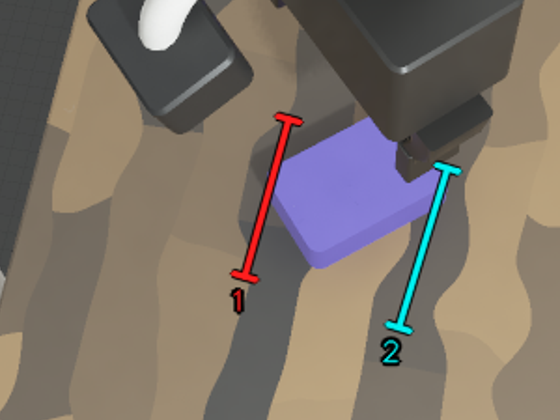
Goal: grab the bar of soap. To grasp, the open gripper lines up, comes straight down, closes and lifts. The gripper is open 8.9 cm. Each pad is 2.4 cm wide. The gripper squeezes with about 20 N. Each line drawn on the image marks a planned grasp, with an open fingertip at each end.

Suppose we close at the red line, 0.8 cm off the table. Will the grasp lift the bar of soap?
No.
